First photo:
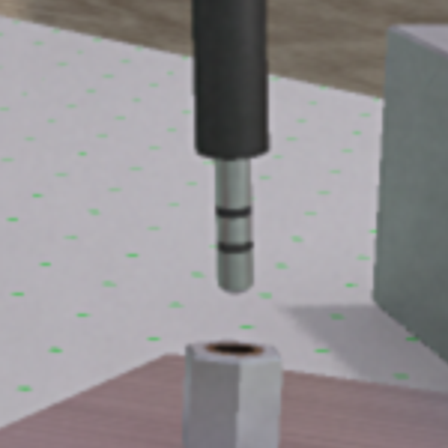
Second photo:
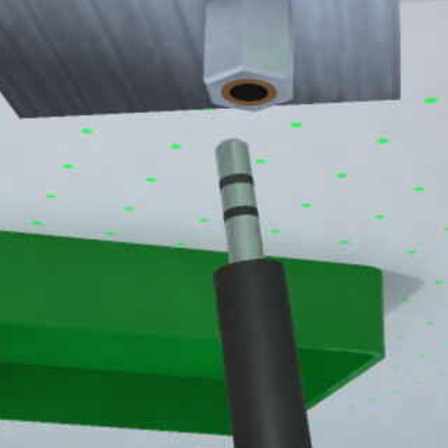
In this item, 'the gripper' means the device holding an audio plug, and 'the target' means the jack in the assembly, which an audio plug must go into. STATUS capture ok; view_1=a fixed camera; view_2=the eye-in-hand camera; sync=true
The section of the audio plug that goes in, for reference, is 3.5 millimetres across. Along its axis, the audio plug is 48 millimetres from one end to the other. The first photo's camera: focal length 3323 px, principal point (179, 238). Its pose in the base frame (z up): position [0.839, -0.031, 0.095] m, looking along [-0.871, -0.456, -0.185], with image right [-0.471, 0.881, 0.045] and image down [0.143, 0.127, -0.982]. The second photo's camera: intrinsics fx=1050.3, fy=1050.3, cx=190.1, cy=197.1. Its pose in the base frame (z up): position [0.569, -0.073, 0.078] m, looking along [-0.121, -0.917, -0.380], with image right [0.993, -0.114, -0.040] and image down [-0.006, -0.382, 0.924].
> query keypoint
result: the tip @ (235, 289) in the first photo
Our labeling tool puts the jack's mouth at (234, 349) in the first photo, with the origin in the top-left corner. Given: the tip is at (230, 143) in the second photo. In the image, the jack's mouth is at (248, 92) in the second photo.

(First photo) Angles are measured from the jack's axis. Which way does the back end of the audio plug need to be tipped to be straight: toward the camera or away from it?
The back end needs to be tipped away from the camera.

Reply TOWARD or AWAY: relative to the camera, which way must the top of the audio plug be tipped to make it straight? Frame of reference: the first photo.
AWAY

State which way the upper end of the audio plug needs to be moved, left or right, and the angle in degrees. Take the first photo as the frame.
Right, 4 degrees

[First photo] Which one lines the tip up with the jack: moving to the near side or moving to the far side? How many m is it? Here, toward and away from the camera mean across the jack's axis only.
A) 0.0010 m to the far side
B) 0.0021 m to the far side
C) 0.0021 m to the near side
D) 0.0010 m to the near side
C

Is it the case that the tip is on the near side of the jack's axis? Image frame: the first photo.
no
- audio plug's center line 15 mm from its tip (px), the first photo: (232, 139)
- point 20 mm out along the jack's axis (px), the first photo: (244, 142)
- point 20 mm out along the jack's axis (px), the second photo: (244, 275)
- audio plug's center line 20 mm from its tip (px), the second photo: (256, 330)
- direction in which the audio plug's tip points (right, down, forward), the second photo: [-0.11, -0.91, 0.39]
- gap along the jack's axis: 0.0054 m
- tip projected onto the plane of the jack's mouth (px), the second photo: (232, 97)
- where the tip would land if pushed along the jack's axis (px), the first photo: (233, 344)
